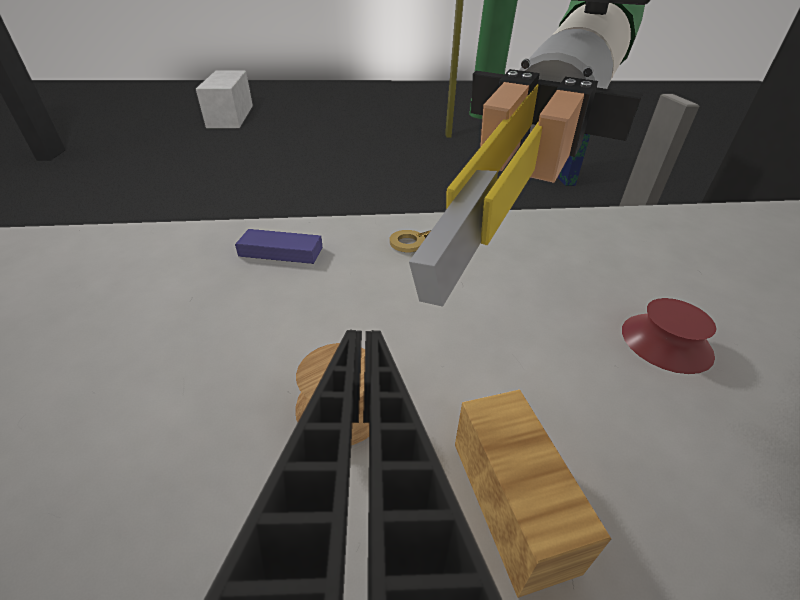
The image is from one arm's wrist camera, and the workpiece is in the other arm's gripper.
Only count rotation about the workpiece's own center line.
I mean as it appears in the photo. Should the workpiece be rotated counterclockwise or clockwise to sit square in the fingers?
Clockwise
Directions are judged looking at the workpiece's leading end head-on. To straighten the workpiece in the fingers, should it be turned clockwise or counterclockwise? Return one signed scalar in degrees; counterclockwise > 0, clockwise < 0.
-10
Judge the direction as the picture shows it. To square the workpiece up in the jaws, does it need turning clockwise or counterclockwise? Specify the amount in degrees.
10° clockwise
